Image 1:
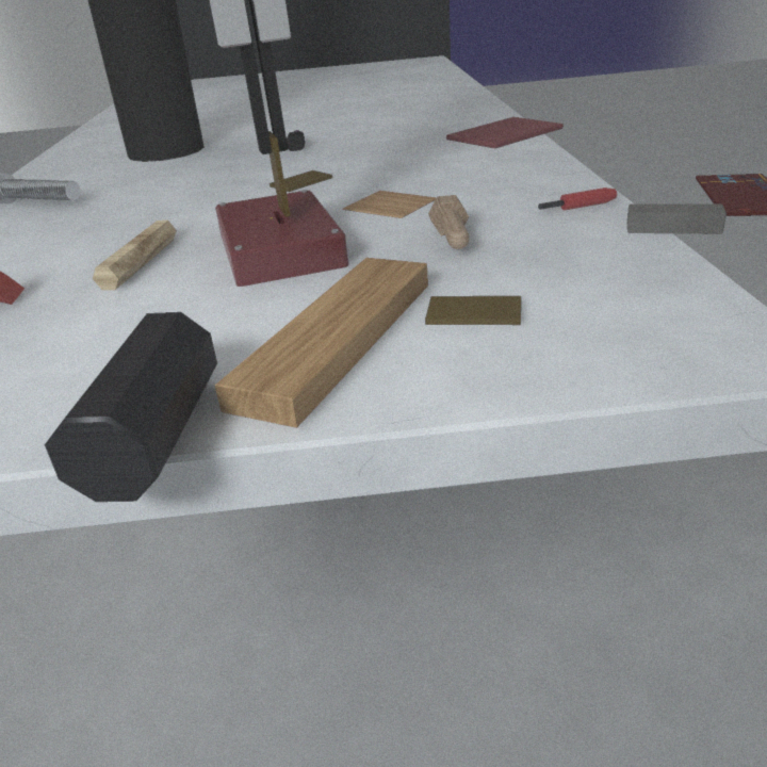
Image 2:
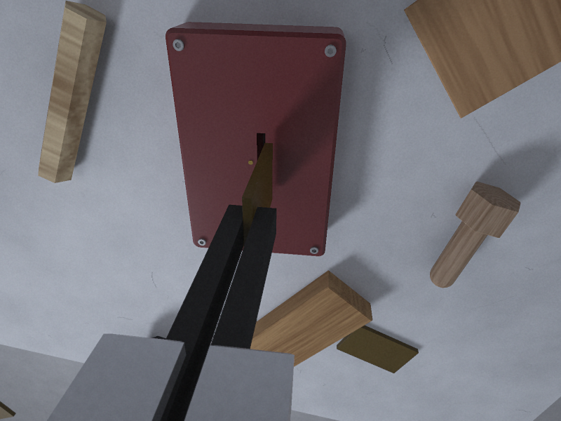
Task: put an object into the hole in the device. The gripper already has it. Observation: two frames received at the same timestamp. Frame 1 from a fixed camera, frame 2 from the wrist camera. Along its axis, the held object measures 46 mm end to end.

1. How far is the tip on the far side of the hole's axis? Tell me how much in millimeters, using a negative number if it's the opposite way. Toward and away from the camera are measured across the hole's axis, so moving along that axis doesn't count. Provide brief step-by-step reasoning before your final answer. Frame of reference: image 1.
Image 1: tip at (284, 211), hole at (278, 217)
Image 2: tip at (268, 172), hole at (261, 162)
Let g be the gap along the axis, d the offset away from image 1's camera, and s the offset to the right in image 1
s ≈ 4.0 mm
In image 1 it looks 3.2 mm out along the axis: 0.96 g + 0.3 d = 3.2
In image 2 it looks 2.7 mm out along the axis: 0.45 g - 0.88 d - 0.16 s = 2.7
Solving: g = 3.9 mm, d = -1.8 mm
Answer: -1.8

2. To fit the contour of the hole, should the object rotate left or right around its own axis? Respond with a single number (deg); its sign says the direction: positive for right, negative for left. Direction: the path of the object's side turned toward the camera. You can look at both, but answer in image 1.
0

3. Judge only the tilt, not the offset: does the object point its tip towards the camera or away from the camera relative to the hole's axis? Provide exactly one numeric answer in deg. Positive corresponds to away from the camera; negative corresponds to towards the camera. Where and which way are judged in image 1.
-1
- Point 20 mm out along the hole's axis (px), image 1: (273, 185)
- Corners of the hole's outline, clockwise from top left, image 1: (272, 211), (278, 210), (285, 223), (279, 224)
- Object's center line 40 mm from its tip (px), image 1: (272, 145)
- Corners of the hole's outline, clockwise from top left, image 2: (256, 132), (265, 133), (265, 190), (257, 189)
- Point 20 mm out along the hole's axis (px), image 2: (254, 185)
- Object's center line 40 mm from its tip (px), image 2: (251, 223)
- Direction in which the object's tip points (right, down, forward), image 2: [0.11, -0.51, 0.86]
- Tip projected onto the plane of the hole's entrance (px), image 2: (269, 168)
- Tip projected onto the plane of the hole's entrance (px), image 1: (285, 217)

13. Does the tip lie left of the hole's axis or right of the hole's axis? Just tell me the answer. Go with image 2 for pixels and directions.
Right

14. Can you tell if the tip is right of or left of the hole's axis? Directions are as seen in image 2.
Right
